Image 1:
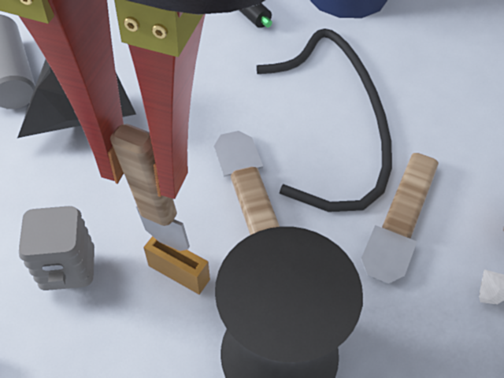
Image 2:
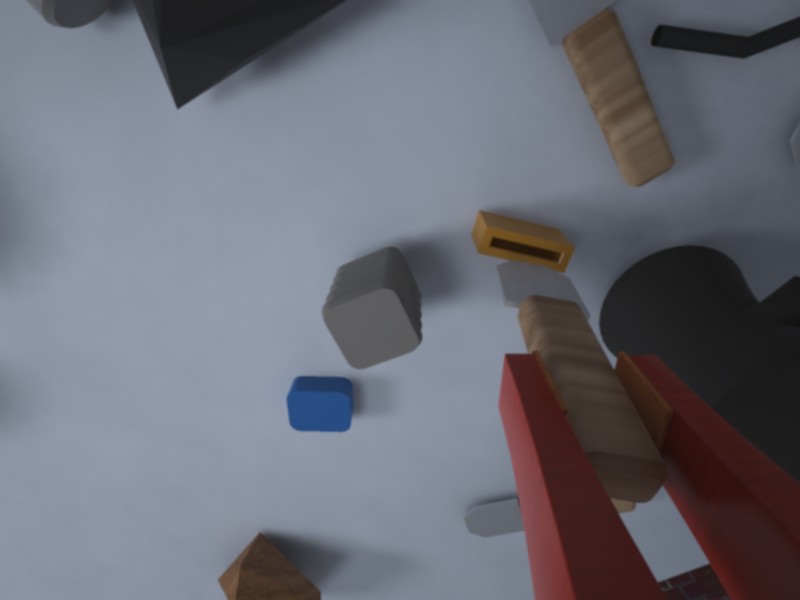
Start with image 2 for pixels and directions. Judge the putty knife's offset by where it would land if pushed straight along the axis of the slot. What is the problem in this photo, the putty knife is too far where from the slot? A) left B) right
A
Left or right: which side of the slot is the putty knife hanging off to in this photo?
left
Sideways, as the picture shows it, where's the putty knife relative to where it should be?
Too far left
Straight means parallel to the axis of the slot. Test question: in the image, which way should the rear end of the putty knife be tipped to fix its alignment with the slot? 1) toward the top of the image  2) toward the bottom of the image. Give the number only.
1
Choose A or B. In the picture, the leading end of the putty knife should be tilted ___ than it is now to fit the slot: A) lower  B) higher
A
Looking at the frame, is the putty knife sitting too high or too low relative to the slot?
Too low
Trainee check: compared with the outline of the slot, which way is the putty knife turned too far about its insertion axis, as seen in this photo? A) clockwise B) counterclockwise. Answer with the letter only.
B
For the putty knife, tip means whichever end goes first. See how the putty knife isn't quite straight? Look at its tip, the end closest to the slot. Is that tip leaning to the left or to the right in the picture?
Right
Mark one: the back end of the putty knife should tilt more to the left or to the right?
right
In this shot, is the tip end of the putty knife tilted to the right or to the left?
It's tilted to the right.
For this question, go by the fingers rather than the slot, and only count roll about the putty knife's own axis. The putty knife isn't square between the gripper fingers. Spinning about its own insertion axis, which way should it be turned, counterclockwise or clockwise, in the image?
counterclockwise
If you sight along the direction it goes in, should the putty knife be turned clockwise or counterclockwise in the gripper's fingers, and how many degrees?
Counterclockwise, 8.4 degrees
